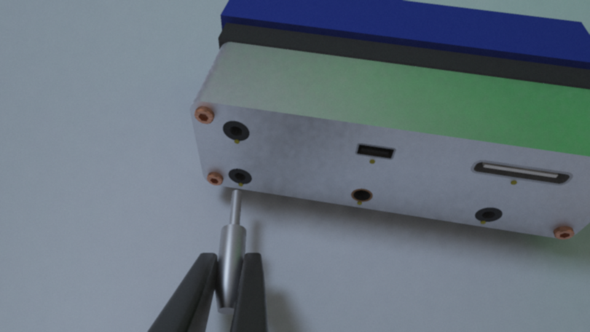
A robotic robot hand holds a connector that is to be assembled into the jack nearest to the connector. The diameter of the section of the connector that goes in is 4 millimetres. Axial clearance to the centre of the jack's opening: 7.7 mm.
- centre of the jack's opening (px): [240, 176]
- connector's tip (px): [237, 191]
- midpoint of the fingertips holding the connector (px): [231, 265]
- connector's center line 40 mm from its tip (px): [229, 288]
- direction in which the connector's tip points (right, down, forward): [-0.03, -0.76, 0.65]
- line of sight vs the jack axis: 53°
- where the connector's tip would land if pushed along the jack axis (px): [241, 177]
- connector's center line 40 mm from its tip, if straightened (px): [207, 286]

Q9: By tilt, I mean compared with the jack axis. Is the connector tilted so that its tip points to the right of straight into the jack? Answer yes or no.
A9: no

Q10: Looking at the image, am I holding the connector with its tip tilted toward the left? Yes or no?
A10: Yes

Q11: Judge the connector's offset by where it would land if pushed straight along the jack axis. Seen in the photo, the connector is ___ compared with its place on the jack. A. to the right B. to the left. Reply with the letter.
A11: A
